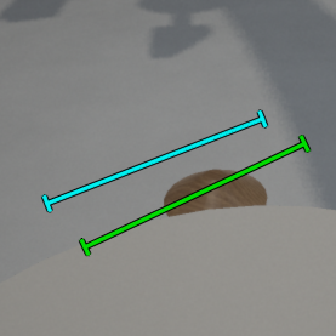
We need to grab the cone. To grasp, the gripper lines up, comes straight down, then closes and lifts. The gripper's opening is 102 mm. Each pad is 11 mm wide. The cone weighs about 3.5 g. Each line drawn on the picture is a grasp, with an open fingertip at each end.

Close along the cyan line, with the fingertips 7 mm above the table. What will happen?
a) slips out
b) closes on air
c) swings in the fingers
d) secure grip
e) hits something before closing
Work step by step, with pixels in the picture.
Open fingertips: (47, 203) and (262, 118)
Way in: clear.
Between the pads: nothing. They close 14 mm to the side of it.
Answer: b
